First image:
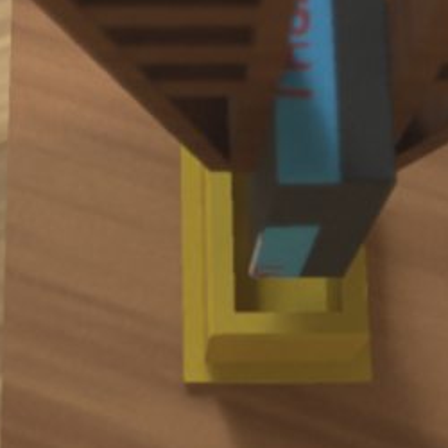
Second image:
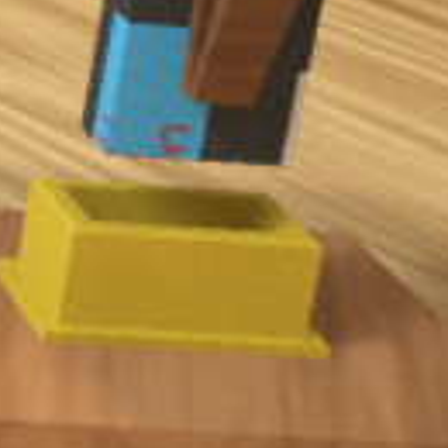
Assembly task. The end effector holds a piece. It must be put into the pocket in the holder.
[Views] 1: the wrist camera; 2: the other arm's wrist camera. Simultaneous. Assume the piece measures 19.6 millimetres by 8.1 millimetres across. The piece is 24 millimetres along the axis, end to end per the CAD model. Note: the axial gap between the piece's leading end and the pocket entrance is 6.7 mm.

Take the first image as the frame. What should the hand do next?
It's lined up and straight, so push it straight in.
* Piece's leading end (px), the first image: (292, 172)
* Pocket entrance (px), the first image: (284, 202)
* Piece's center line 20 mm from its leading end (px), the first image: (324, 72)
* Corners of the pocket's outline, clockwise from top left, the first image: (229, 97), (332, 96), (342, 311), (234, 312)
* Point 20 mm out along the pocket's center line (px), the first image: (312, 114)
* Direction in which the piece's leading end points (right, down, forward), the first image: [-0.01, 0.25, 0.97]
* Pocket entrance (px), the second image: (175, 209)
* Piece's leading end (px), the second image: (183, 148)
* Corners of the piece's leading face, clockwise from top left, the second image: (80, 128), (259, 141), (289, 168), (104, 155)
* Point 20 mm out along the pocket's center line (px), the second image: (210, 25)
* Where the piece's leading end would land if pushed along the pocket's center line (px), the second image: (172, 209)
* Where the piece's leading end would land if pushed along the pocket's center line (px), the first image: (284, 198)
